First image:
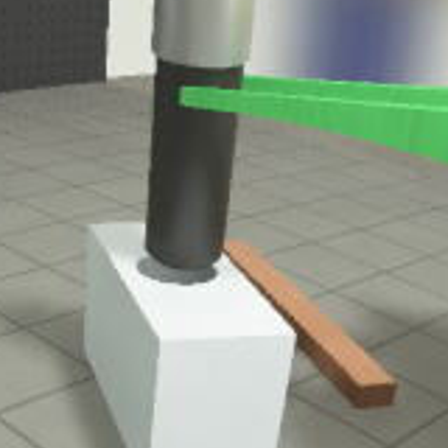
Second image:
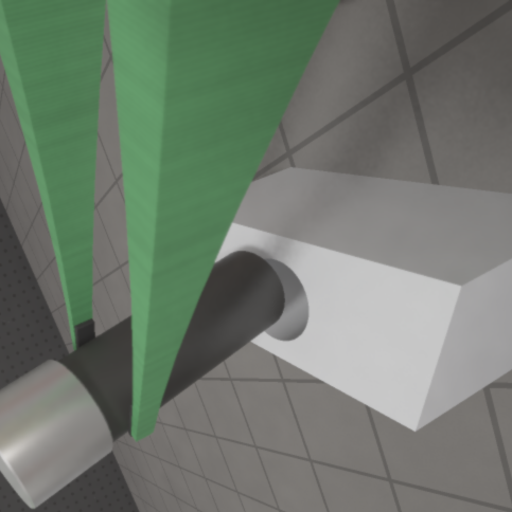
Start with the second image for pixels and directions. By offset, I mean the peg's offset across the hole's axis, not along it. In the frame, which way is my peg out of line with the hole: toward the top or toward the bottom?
top
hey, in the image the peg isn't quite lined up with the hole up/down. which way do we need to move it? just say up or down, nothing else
down
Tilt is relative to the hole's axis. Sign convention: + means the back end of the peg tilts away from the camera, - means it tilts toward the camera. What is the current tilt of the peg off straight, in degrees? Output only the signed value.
-5.6
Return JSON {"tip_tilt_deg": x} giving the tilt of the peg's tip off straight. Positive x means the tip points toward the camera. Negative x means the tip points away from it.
{"tip_tilt_deg": -5.6}
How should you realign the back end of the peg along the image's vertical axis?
Tilt it up
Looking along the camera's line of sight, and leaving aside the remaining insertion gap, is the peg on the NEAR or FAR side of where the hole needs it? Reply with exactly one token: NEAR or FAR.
FAR
